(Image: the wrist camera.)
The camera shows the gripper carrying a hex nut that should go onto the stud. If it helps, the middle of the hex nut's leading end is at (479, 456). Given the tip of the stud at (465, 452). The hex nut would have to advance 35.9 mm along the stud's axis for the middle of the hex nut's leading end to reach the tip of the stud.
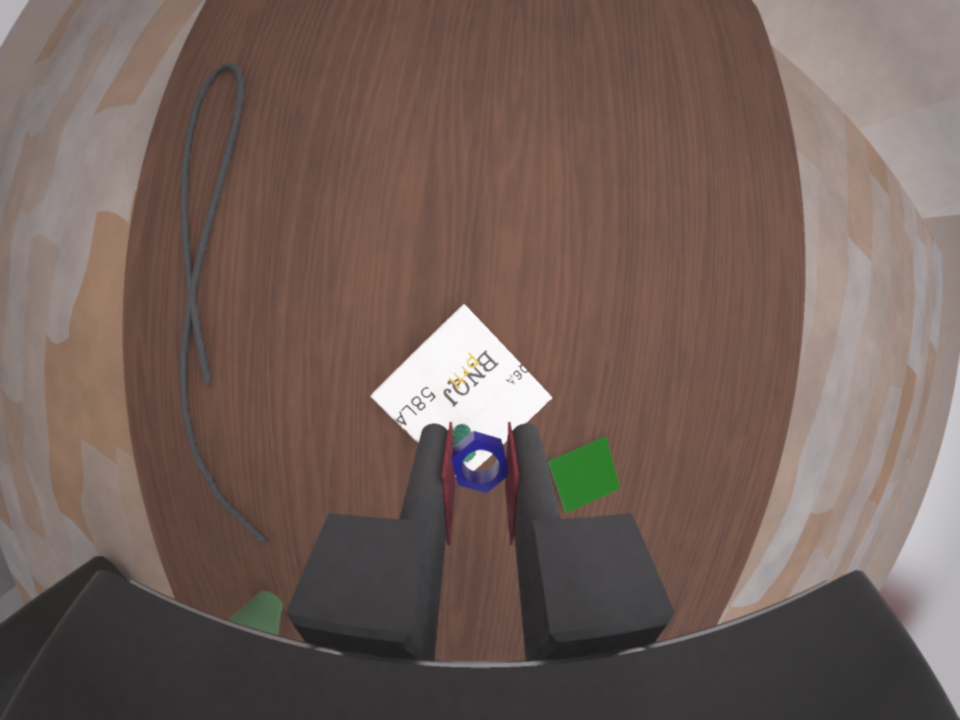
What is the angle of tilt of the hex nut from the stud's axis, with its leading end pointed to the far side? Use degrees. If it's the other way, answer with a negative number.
-1.1

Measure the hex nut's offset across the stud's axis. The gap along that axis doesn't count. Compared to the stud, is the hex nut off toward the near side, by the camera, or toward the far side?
Toward the near side, 12.4 mm.

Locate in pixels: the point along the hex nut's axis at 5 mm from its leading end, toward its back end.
(480, 464)

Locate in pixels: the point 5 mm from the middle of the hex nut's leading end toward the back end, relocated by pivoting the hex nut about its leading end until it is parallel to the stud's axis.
(481, 463)

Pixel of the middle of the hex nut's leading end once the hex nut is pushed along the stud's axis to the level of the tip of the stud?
(469, 417)
